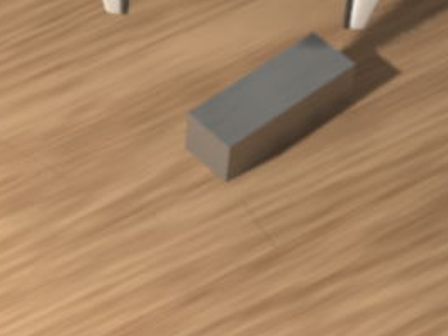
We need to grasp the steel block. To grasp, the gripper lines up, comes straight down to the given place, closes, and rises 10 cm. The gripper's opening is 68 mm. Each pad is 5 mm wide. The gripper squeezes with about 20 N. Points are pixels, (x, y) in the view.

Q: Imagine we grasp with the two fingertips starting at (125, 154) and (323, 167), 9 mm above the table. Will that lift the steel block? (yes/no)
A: no
